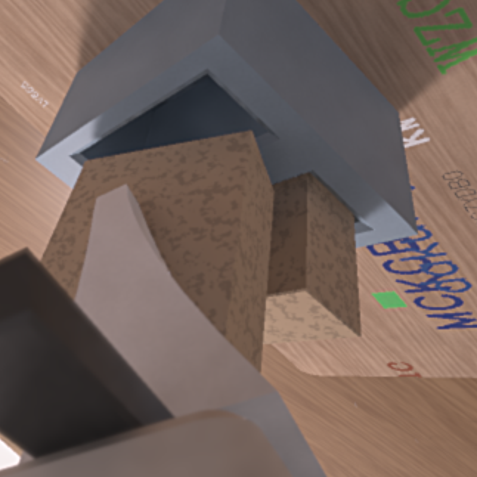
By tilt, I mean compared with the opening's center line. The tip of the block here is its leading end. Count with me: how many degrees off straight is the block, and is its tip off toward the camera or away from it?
4 degrees, away from the camera.
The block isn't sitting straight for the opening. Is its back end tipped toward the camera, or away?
Toward
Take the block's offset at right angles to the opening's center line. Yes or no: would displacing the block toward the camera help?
Yes
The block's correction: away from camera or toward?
Toward the camera.
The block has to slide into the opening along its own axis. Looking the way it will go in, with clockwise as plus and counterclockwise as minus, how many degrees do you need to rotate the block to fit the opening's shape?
-20°
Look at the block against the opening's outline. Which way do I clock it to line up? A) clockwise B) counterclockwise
B
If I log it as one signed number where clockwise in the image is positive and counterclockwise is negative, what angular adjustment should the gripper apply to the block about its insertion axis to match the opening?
-20°
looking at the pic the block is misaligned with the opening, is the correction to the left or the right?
to the left
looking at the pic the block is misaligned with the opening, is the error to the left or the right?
to the right
